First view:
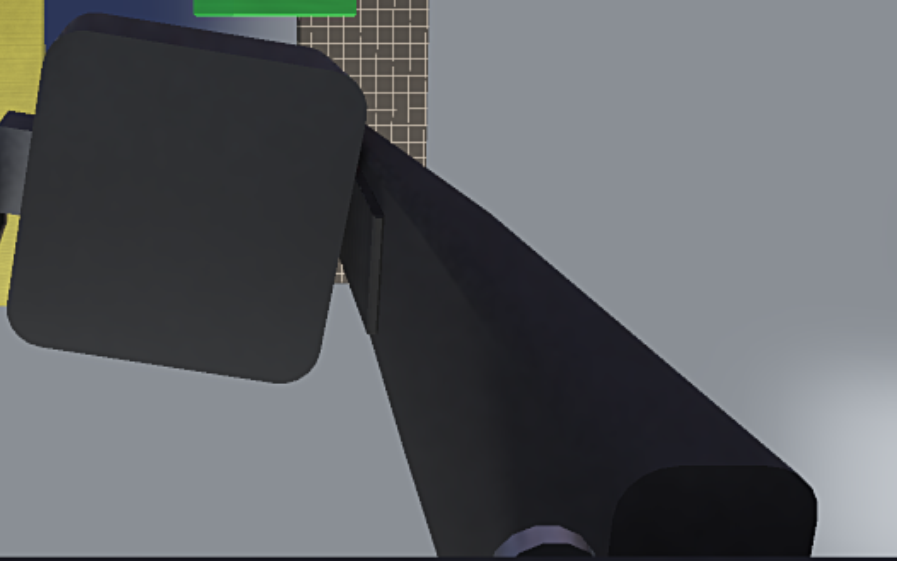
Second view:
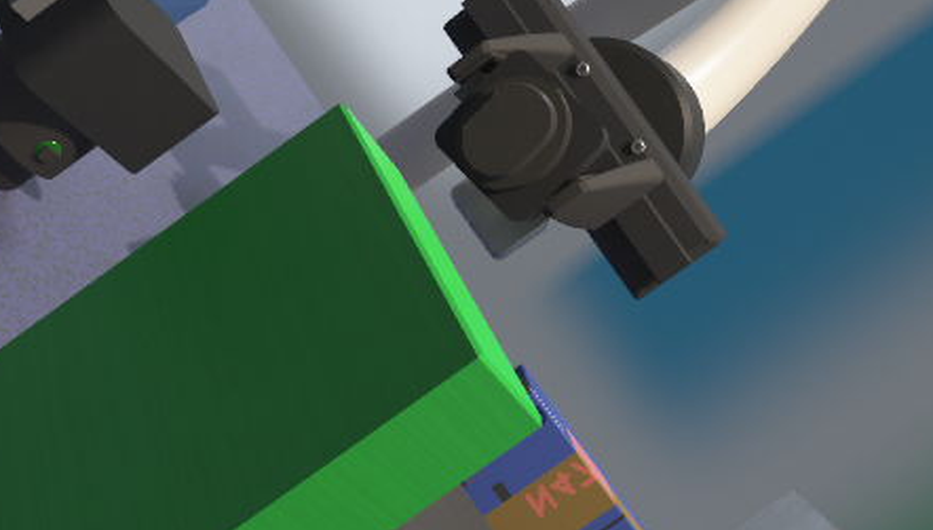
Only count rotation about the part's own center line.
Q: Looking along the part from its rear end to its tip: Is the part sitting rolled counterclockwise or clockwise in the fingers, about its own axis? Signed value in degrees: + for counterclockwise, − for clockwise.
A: -9
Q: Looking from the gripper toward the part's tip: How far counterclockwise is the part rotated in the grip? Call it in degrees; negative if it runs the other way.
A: -9
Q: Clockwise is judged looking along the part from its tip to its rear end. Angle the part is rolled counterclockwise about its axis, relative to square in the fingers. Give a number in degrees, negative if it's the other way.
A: 9
